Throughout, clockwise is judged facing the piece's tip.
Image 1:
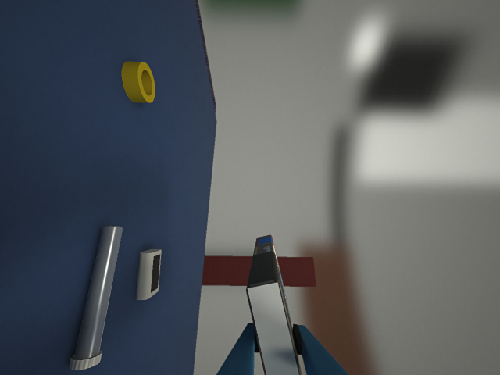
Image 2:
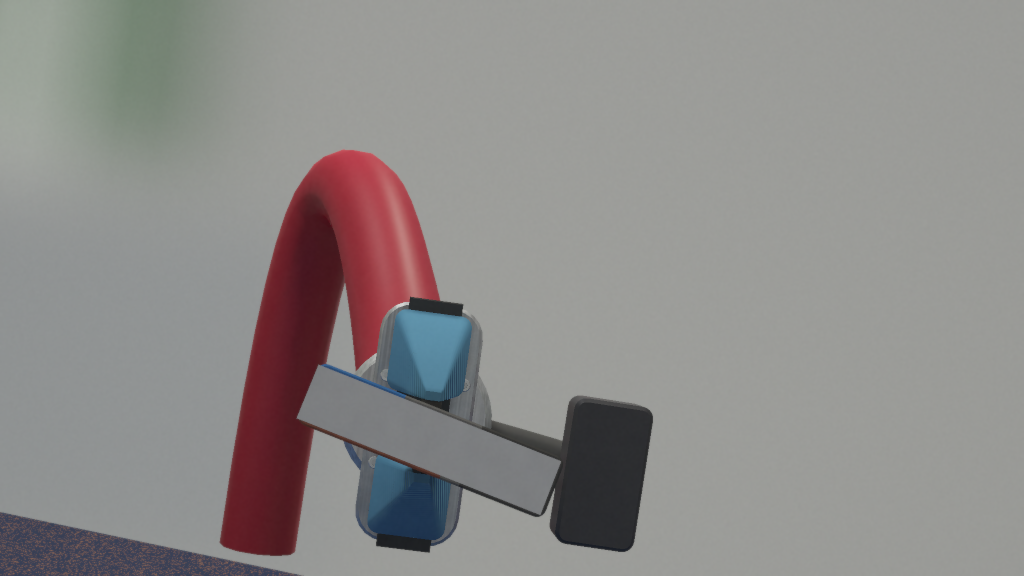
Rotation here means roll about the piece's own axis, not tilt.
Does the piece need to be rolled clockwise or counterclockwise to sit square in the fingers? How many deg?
Counterclockwise, 14 degrees
